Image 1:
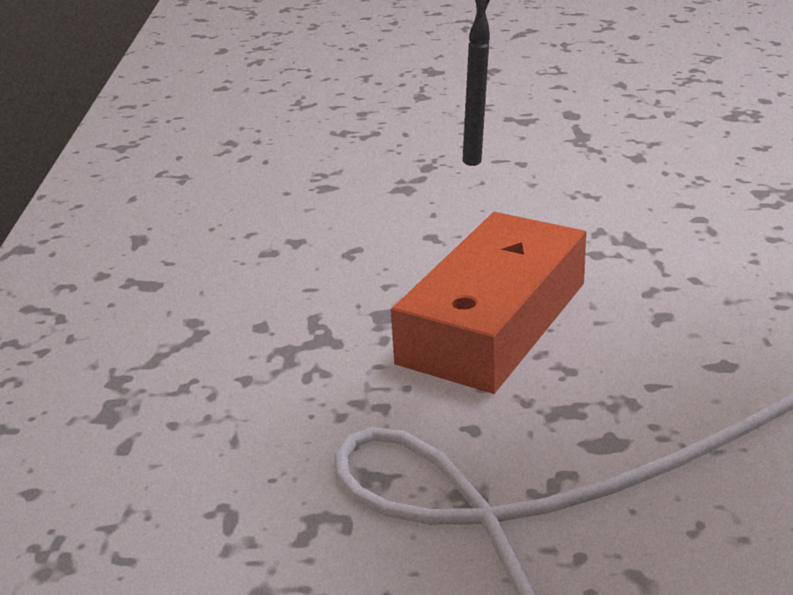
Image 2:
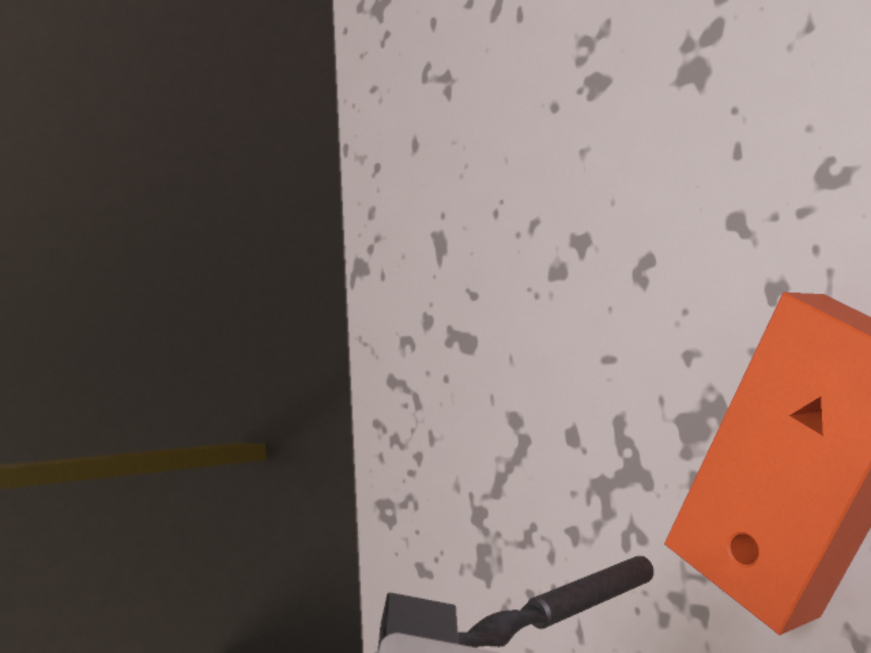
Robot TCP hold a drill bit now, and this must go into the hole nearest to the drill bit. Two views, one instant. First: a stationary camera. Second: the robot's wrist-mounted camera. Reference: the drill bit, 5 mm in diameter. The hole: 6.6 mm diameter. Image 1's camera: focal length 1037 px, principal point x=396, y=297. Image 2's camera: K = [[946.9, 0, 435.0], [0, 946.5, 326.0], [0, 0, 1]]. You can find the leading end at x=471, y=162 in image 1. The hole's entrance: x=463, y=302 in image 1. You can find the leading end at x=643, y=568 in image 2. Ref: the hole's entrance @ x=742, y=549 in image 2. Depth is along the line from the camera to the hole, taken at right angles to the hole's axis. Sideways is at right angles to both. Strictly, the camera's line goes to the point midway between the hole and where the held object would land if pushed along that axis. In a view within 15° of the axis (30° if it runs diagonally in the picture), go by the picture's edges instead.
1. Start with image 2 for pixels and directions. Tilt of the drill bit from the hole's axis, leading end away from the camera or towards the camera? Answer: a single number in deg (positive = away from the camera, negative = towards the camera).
3

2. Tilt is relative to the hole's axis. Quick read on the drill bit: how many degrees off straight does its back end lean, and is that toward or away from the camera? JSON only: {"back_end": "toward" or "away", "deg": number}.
{"back_end": "toward", "deg": 3}

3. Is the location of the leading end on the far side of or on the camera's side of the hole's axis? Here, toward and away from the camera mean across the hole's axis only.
camera's side

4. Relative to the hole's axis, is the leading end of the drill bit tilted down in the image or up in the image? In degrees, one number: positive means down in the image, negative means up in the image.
-4

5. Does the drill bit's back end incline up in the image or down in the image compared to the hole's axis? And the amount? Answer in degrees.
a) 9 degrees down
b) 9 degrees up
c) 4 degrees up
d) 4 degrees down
d

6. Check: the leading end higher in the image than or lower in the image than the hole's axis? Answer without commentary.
higher
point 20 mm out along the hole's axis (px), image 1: x=462, y=238
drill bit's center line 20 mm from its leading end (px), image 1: x=476, y=89
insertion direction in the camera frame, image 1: [0.05, 0.85, 0.53]
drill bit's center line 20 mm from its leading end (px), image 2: x=580, y=595
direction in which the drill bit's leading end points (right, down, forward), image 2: [0.69, -0.04, 0.73]
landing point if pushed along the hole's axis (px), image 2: x=755, y=536
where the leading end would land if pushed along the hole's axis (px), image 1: x=474, y=295
